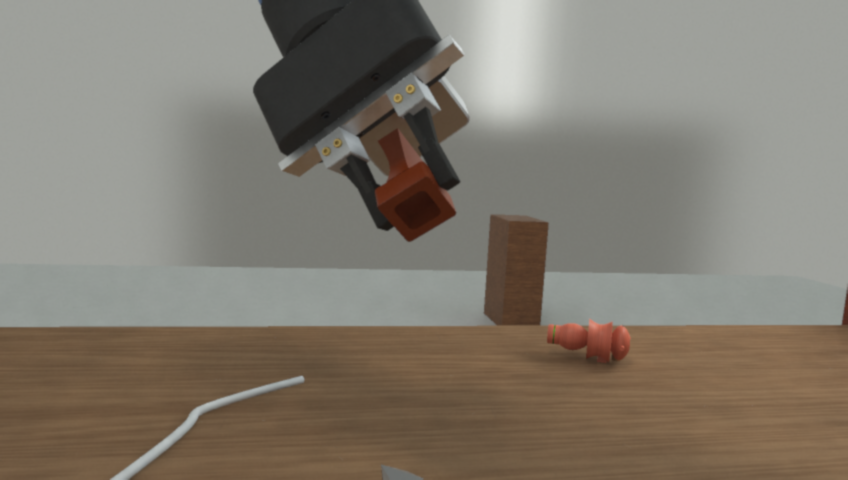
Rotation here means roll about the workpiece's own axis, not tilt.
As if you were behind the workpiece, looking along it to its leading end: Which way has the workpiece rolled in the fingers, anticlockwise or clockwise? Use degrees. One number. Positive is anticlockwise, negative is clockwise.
4
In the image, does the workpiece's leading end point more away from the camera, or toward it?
toward
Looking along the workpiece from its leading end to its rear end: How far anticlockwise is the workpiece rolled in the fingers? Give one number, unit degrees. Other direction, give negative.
-4
